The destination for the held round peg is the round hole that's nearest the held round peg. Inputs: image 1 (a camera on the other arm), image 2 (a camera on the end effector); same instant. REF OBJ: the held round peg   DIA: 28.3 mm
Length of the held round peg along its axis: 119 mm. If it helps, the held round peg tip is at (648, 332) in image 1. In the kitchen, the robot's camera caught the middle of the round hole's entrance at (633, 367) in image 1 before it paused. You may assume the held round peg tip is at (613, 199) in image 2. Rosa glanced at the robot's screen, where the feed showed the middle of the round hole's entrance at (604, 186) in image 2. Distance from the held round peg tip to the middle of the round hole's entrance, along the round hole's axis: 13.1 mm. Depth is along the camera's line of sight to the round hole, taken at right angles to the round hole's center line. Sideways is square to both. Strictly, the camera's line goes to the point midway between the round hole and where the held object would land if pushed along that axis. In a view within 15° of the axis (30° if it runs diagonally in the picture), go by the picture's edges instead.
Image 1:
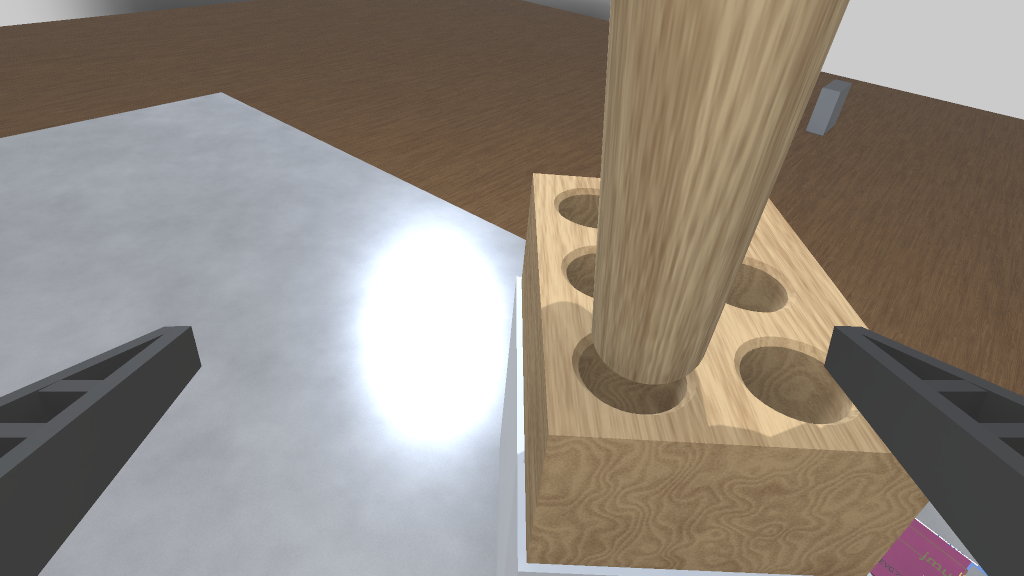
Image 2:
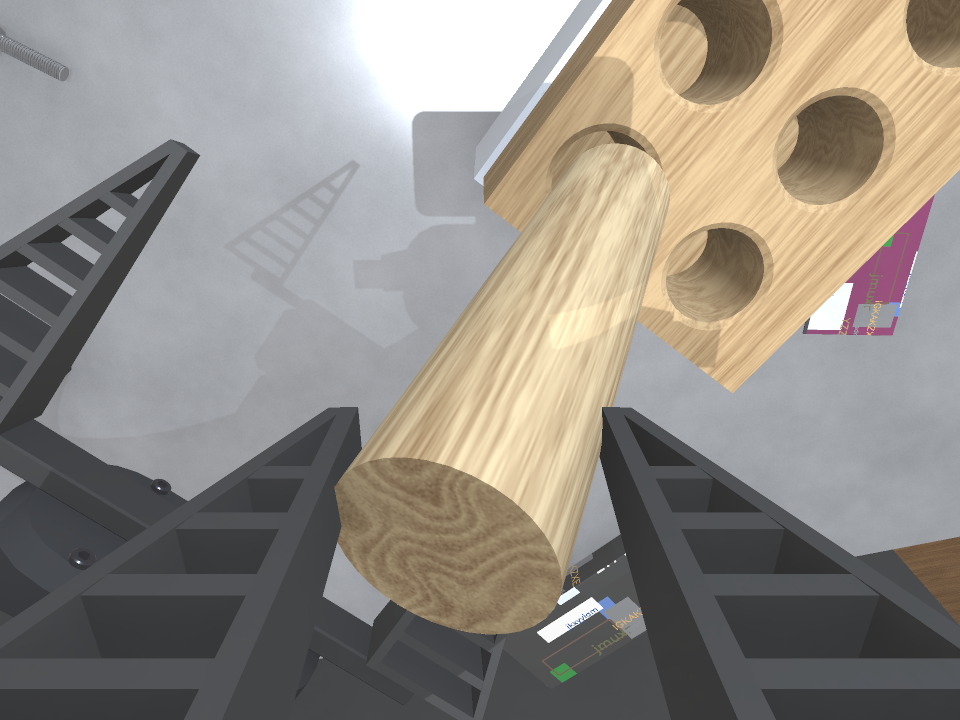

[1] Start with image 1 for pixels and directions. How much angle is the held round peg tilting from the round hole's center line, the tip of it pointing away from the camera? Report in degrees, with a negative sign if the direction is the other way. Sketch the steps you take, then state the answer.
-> If it were straight, the held round peg would be seen about 52° from end-on
It's seen about 30° from end-on
Its tail end leans 52 - 30 = 22° nearer to the camera, so its tip points further from the camera
Answer: 22

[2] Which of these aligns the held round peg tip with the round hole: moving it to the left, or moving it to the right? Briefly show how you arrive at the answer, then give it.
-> Tip at (648, 332), round hole at (633, 367)
Gap along the axis ≈ 13.1 mm
Pushed straight in, it lands at (638, 370)
Its miss has a component of 4.7 px to the right
Scale that way ≈ 3.92 px/mm
Offset = 4.7 / 3.92 = 1.2 mm
Answer: left

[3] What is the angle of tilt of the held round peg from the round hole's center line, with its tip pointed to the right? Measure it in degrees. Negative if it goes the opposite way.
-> 2
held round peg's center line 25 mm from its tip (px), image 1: (661, 274)
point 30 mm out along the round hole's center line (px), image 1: (659, 274)
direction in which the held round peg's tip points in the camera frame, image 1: [0.08, 0.56, 0.82]
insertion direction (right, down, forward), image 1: [-0.08, 0.81, 0.58]
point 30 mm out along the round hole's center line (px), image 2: (626, 205)
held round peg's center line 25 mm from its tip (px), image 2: (595, 236)
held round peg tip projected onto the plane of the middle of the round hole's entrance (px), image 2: (604, 191)

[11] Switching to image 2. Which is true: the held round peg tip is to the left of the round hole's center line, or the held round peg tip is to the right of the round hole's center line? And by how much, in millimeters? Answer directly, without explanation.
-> 0.2 mm right
